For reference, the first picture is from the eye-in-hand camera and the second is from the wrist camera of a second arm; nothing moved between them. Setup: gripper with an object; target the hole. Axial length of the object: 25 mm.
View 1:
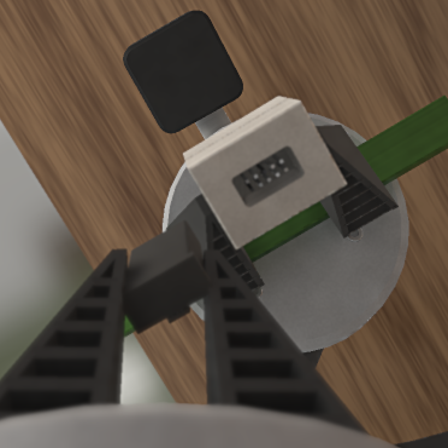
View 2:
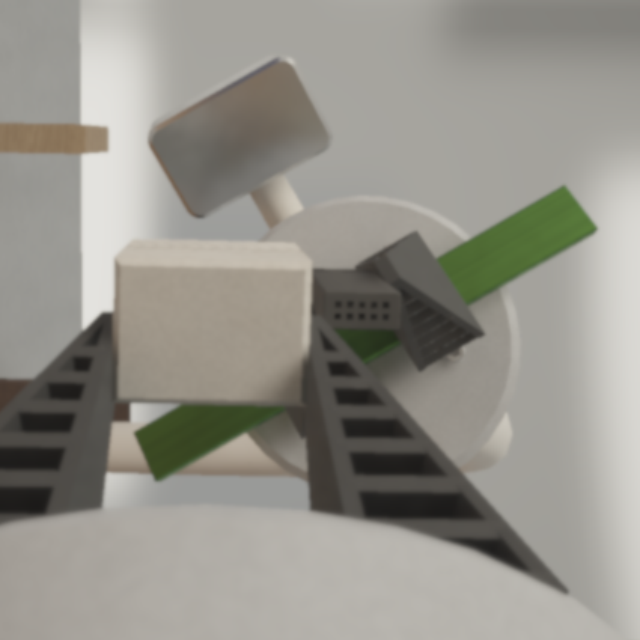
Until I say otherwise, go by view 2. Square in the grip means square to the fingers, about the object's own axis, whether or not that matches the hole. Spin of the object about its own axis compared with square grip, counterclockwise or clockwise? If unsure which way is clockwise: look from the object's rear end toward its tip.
Counterclockwise

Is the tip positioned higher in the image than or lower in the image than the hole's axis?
Lower

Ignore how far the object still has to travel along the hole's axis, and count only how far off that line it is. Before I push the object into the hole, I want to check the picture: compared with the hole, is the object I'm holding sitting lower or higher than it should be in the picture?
lower
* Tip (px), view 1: (165, 248)
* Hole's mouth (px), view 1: (268, 176)
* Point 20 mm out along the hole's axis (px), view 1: (289, 197)
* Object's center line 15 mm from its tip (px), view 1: (165, 273)
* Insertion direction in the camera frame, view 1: [-0.03, -0.17, 0.98]
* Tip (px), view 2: (361, 310)
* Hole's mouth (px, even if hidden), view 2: (212, 300)
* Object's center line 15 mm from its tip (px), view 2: (348, 294)
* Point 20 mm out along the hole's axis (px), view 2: (212, 281)
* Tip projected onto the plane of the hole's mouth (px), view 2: (363, 312)
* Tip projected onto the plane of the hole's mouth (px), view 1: (165, 246)

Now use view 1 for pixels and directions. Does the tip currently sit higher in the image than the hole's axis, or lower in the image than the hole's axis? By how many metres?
Lower, 0.0141 m

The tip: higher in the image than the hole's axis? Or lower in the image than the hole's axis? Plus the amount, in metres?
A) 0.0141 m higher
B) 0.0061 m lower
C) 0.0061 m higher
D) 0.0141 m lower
D

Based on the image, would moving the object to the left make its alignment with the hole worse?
Yes

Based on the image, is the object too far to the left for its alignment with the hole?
Yes
